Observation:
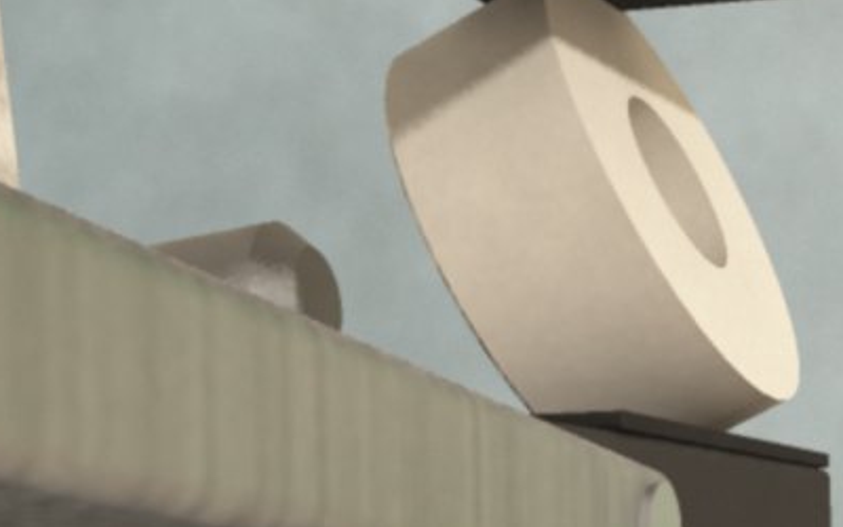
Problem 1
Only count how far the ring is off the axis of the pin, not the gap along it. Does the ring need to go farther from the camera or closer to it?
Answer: Closer to the camera, by 1 mm.

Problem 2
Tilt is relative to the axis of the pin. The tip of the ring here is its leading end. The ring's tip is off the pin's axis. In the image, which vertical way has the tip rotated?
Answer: Down

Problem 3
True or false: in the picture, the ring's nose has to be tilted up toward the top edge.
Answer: True
